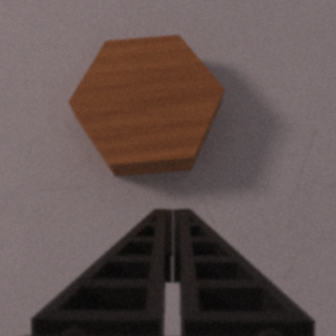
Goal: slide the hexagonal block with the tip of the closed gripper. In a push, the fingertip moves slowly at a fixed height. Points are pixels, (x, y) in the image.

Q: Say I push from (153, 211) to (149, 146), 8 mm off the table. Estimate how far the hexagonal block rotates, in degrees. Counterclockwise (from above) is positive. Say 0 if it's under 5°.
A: 0
